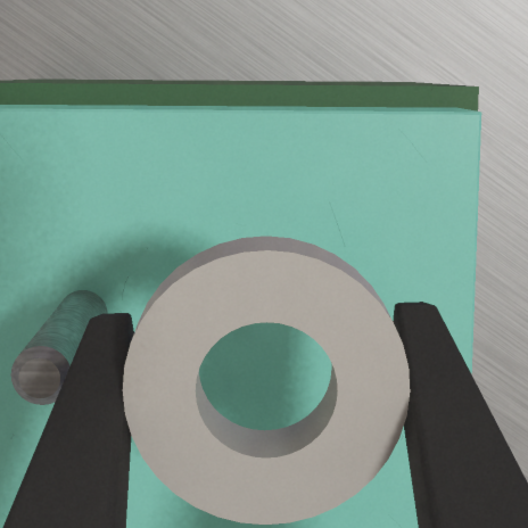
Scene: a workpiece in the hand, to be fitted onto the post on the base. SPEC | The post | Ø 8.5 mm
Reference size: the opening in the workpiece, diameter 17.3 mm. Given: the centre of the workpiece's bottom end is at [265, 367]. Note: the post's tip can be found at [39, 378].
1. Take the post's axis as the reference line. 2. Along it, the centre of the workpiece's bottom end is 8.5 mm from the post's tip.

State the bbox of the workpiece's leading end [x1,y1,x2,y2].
[131, 236, 398, 491]
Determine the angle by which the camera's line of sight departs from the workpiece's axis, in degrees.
18.2
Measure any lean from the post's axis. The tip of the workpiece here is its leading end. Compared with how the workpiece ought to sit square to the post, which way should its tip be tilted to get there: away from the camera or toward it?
Away from the camera
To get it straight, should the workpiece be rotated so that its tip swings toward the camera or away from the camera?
Away from the camera
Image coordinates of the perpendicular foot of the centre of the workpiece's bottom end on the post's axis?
[27, 396]
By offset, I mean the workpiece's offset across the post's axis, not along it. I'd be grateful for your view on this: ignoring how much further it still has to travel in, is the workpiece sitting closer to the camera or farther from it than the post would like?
closer
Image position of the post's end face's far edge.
[33, 397]
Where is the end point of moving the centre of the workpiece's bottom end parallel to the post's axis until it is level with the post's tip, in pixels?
[264, 350]
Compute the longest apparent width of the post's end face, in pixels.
42
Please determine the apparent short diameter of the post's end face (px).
40
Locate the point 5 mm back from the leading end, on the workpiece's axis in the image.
[265, 379]
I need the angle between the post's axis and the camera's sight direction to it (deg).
19.5
